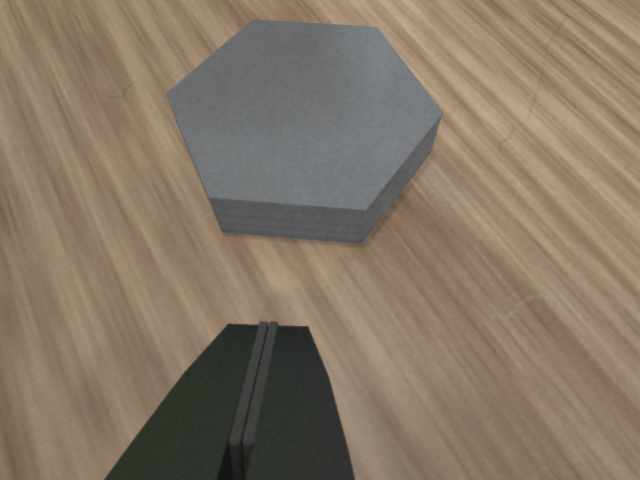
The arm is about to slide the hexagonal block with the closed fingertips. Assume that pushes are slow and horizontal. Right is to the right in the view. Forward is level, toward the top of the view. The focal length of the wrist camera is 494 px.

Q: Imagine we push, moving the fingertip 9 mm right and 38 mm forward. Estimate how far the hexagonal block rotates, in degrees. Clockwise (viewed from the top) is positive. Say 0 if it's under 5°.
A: -9

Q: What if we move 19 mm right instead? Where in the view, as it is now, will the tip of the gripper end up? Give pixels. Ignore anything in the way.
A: [381, 344]
